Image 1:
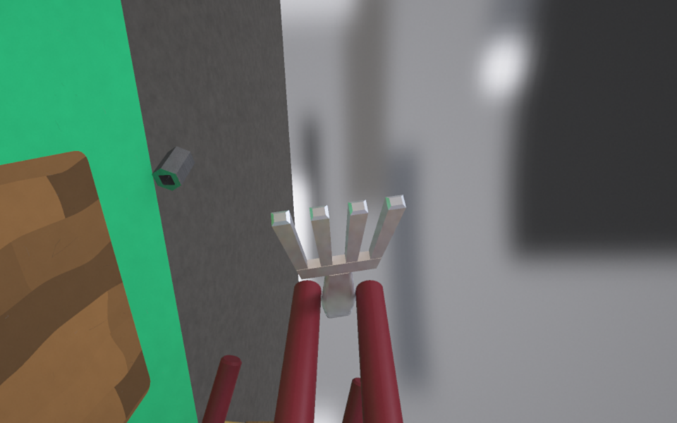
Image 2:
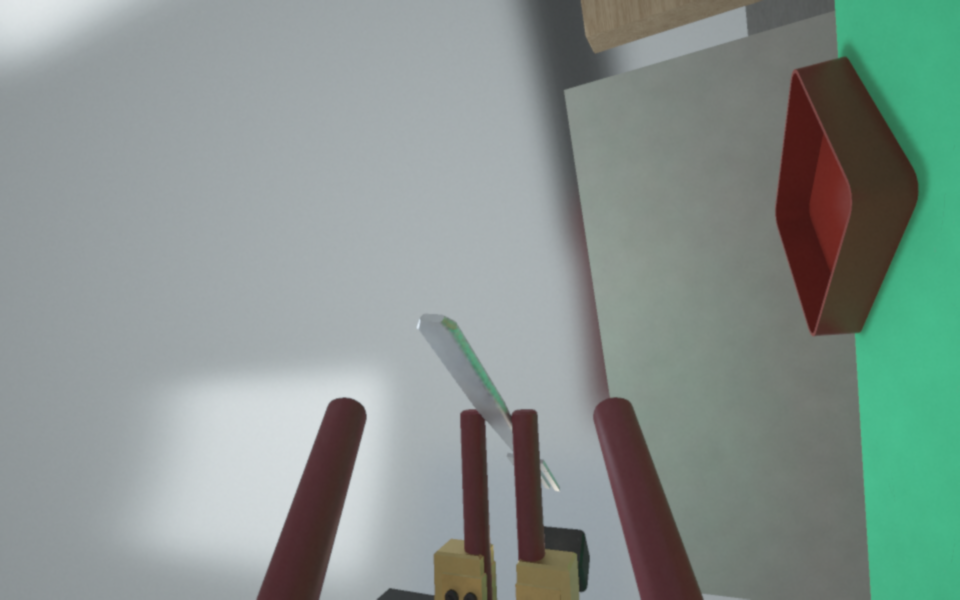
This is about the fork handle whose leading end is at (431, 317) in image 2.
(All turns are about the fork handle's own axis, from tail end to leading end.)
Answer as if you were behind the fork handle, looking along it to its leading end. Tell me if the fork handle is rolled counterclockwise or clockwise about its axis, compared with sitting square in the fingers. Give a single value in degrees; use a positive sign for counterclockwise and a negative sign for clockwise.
8.5
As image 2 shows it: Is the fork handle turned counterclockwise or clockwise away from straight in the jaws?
clockwise
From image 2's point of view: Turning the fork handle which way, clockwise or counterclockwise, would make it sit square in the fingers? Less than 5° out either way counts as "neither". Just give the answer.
counterclockwise
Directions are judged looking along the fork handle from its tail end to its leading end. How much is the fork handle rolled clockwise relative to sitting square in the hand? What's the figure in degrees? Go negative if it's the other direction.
-8.5
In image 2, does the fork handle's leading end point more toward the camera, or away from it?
toward
